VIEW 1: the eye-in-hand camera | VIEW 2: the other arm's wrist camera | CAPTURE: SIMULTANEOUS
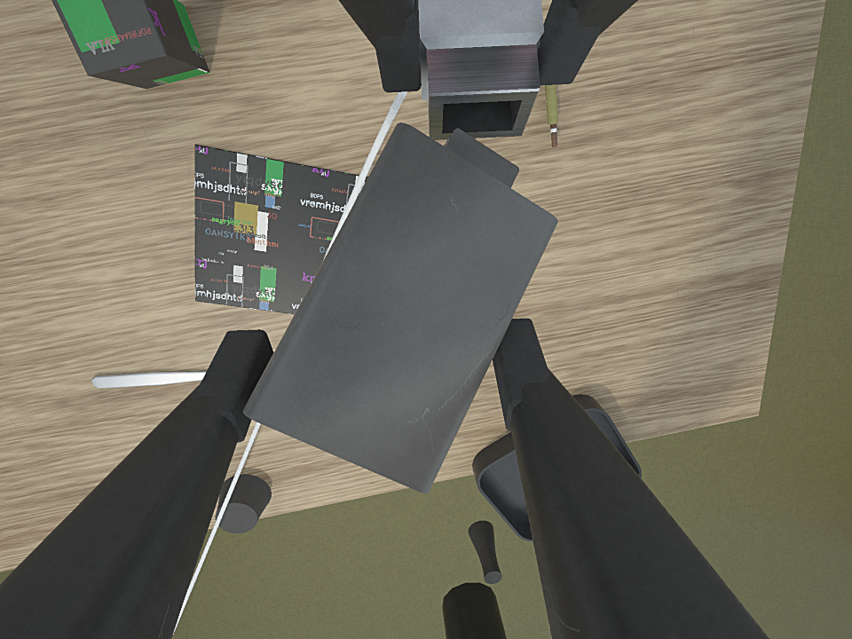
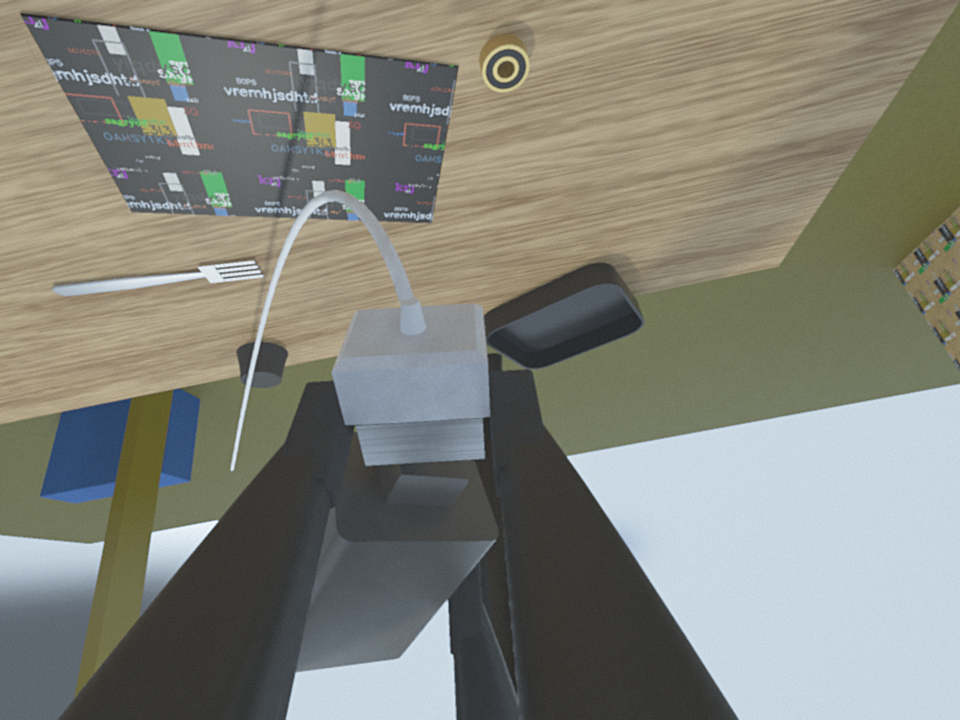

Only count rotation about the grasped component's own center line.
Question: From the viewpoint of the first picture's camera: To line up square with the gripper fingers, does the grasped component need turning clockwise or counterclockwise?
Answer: counterclockwise
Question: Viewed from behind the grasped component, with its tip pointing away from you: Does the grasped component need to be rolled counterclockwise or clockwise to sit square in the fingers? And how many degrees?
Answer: 16° counterclockwise
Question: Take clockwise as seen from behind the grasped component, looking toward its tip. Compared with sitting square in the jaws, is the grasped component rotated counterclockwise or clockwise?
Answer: clockwise
